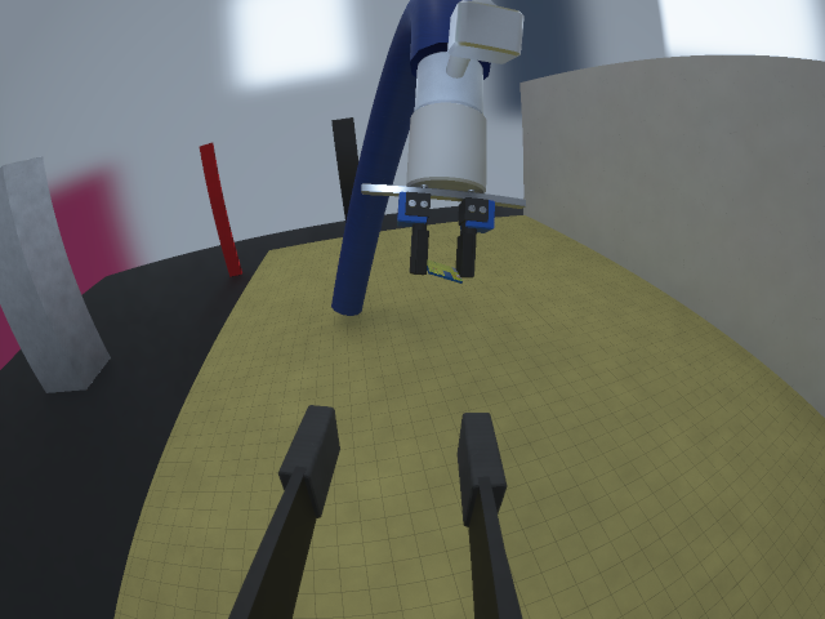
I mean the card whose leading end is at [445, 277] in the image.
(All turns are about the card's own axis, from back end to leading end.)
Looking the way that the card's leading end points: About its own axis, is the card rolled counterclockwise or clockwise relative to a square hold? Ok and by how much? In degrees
Counterclockwise, 14 deg
